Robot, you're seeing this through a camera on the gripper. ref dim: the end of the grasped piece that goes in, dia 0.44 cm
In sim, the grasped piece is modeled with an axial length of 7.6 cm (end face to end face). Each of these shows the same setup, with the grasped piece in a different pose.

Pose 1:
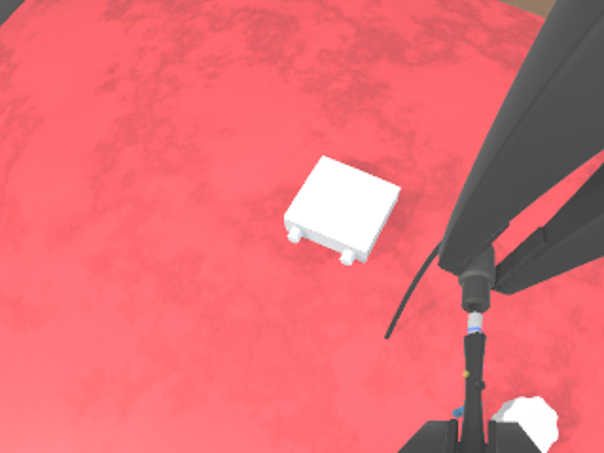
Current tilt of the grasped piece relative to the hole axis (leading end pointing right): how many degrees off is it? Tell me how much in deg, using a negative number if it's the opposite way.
0
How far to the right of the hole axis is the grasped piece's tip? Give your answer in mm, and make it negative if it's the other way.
0.0

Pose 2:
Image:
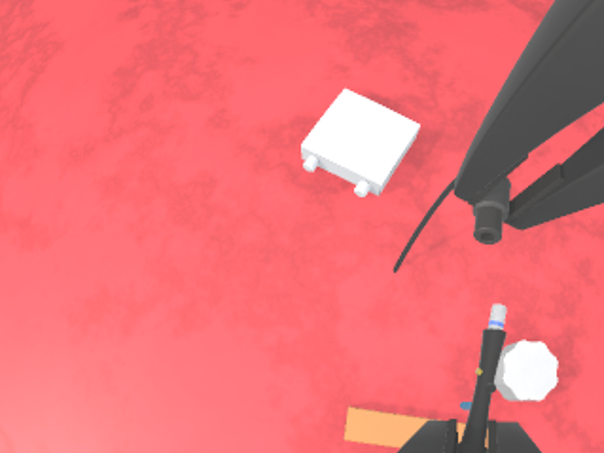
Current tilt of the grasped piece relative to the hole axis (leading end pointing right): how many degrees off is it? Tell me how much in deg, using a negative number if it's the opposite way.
5
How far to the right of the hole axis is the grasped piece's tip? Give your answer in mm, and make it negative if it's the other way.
5.8

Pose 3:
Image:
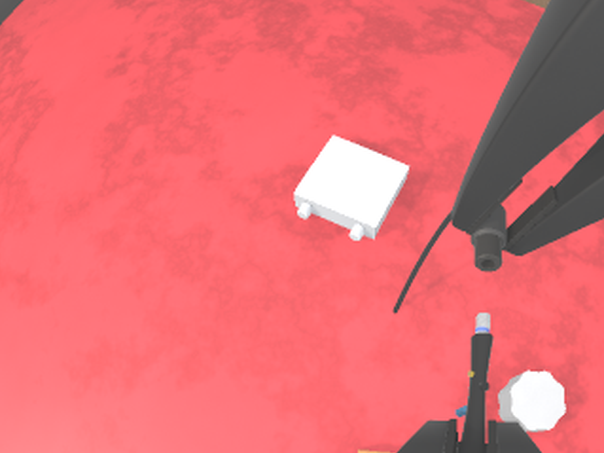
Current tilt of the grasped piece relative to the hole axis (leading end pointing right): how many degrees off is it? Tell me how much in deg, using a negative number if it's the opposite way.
3
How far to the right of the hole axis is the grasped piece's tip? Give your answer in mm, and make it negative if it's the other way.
-1.0

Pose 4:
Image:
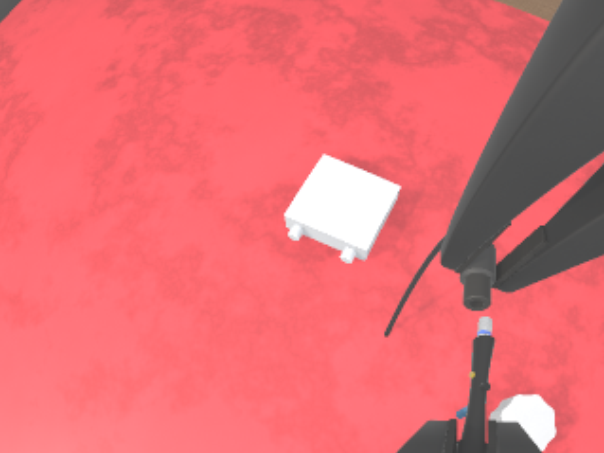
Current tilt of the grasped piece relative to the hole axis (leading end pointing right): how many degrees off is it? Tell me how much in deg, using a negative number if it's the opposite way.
4
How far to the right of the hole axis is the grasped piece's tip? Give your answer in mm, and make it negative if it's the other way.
2.9

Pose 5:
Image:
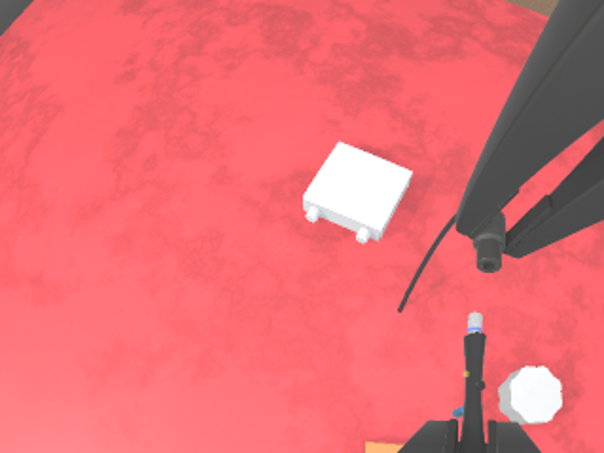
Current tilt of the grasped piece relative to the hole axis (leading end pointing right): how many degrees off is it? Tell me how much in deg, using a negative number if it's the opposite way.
0
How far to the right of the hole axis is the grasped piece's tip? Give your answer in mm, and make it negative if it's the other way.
-4.2
